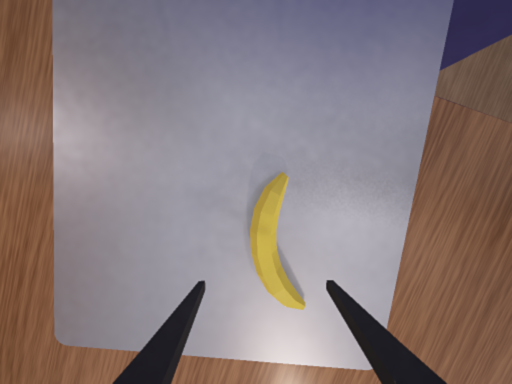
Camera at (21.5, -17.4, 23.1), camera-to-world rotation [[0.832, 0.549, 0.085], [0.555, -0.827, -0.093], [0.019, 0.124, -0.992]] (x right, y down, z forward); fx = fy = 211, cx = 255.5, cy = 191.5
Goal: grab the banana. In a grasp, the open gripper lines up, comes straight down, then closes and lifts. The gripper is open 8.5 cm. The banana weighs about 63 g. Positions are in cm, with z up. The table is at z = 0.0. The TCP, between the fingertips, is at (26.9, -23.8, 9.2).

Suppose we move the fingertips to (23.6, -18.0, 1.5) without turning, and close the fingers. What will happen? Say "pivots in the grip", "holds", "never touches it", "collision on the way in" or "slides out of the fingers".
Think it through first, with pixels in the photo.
Open fingertips: (224, 181) and (306, 181)
Their height above the table: 1.5 cm
Way in: clear.
The fingers overlap it by 0.1 cm from their tips.
They meet a corner or a slope.
That's too steep for friction to hold.
Answer: slides out of the fingers
